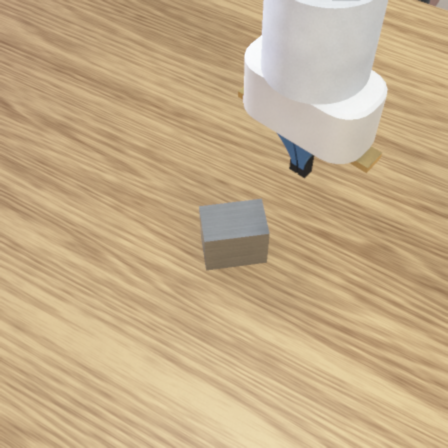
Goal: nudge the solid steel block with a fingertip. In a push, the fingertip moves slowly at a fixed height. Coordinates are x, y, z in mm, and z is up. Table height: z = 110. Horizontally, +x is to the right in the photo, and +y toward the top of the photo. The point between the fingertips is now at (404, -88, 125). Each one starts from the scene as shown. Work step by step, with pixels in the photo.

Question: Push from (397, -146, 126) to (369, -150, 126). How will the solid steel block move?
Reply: Center of mass: (233, 235)
Path: (296, 241) to (251, 247)
Looking along the push, its line passes 10 mm left of the center of mass.
Pushing on the left turns it clockwise.
Answer: It slides, and turns clockwise by about 25° (seen from above).

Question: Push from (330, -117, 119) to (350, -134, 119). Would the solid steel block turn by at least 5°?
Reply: Center of mass: (233, 235)
Path: (191, 211) to (220, 232)
The line of the push goes through the center of mass.
The fingertip meets that side 40° from head-on, so it slides along it, and the force ends up right of the center of mass.
That turns it counterclockwise.
Answer: Yes.

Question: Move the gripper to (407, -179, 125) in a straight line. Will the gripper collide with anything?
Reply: Path of the gripper's tip: (300, 170) to (315, 287)
Height above the table: 15 mm to 15 mm
Nothing is in the way.
Answer: No.
